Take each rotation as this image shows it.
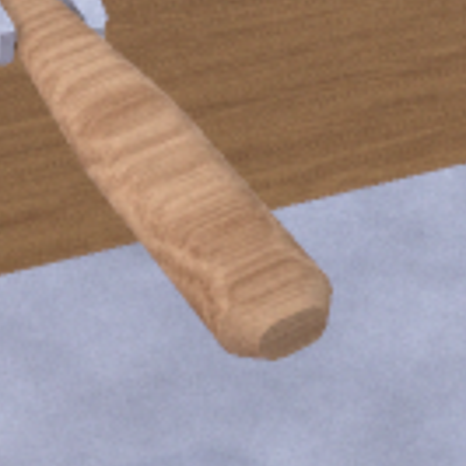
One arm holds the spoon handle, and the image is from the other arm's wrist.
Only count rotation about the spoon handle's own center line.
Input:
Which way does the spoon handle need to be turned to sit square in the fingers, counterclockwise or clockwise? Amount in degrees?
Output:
Clockwise, 20°
